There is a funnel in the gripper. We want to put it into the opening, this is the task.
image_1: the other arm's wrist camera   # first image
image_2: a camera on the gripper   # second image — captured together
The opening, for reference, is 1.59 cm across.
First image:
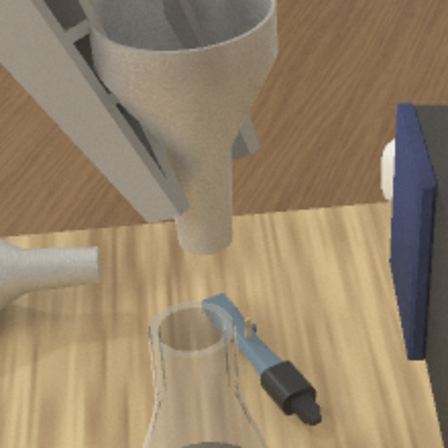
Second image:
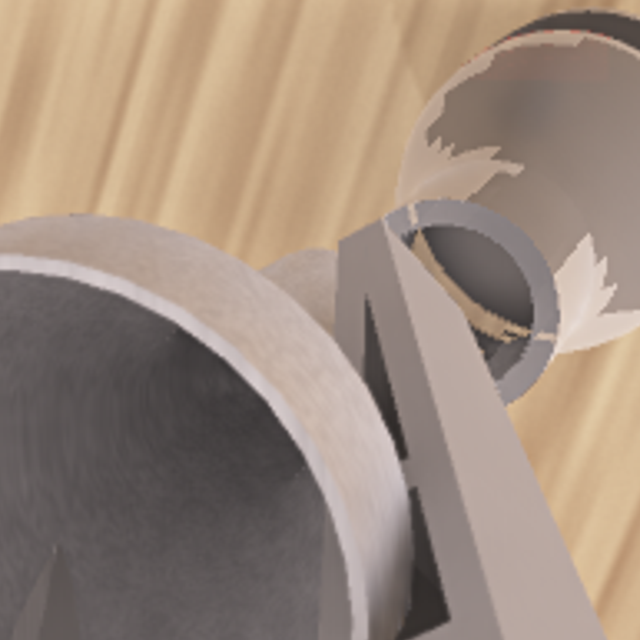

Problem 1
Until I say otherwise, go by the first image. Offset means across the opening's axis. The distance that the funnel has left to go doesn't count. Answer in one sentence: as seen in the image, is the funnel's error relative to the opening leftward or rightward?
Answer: Its error is rightward.
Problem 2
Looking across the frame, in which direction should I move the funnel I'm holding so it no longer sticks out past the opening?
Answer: To the left.
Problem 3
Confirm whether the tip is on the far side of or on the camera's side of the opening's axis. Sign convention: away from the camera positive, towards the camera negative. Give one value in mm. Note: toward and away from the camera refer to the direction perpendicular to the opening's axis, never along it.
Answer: -5.5
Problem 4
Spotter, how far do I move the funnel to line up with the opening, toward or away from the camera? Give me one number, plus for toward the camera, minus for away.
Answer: -5.5 mm
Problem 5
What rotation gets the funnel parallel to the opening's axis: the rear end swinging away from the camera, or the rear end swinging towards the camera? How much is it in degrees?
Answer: 1° away
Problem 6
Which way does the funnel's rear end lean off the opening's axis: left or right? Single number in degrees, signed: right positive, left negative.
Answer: -1
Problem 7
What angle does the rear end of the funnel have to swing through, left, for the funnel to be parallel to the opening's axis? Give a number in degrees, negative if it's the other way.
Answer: -1
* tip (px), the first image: (206, 238)
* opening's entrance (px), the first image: (191, 329)
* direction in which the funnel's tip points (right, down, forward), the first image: [0.06, 0.81, 0.58]
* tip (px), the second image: (321, 322)
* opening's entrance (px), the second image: (448, 310)
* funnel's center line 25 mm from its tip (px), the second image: (219, 418)
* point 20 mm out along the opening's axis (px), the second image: (389, 374)
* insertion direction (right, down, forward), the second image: [0.33, -0.28, 0.90]
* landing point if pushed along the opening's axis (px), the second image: (417, 234)
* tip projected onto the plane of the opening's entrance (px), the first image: (214, 342)
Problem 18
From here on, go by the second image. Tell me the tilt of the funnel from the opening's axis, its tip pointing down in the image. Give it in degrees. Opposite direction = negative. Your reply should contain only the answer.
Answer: 1
